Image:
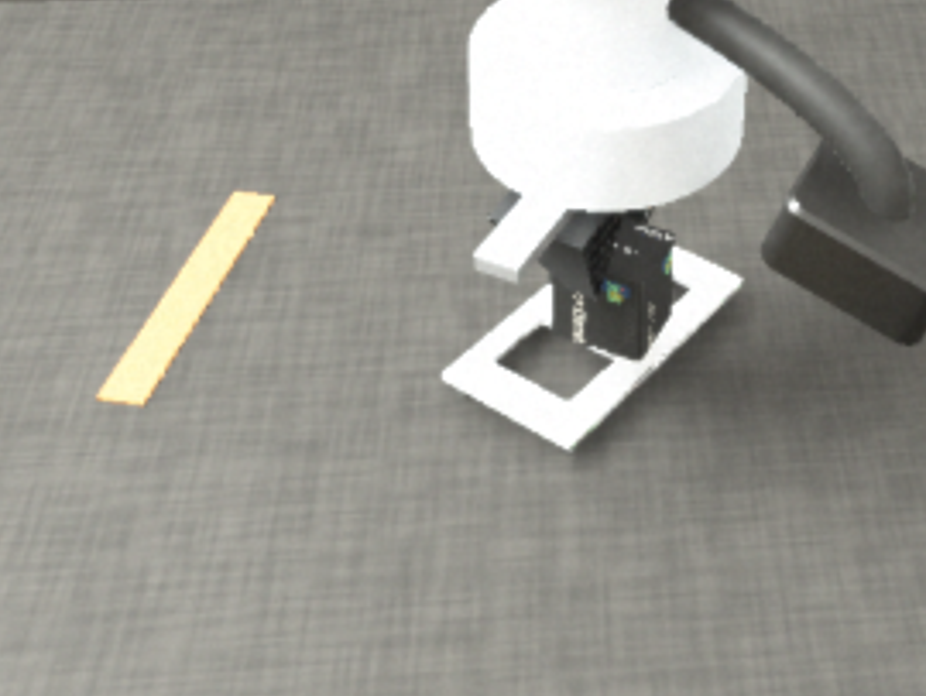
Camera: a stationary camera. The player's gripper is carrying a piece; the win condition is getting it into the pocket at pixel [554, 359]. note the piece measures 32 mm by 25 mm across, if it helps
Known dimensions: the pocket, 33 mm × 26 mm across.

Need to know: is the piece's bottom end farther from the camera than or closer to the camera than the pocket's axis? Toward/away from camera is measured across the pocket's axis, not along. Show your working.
Leading end at (611, 322), pocket at (554, 359)
Gap along the axis ≈ 22.0 mm
Pushed straight in, it lands at (612, 373)
Its miss has a component of 18.6 px closer to the camera
Scale that way ≈ 2.19 px/mm
Offset = 18.6 / 2.19 = 8.5 mm
Answer: closer
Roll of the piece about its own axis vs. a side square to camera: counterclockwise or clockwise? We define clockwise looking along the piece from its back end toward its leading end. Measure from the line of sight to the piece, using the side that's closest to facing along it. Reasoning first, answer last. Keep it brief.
Across its leading end, its midline runs from (566, 306) to (657, 337)
Square to the camera, that would run from (560, 322) to (662, 321)
So it's rolled about 26° clockwise
Answer: clockwise
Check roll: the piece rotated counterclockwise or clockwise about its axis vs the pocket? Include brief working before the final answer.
Across its leading end, its midline runs from (566, 306) to (657, 337)
Matched to the pocket, that would run from (572, 300) to (652, 344)
So it's rolled about 12° counterclockwise
Answer: counterclockwise
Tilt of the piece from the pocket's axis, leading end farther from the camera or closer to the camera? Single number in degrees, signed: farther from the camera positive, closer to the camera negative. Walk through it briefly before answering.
If it were straight, the piece would be seen about 48° from end-on
It's seen about 46° from end-on
Its back end leans 48 - 46 = 2° closer to the camera, so its leading end points farther from the camera
Answer: 2
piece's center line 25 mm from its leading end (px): (612, 261)
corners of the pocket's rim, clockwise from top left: (489, 361), (541, 316), (619, 356), (568, 404)
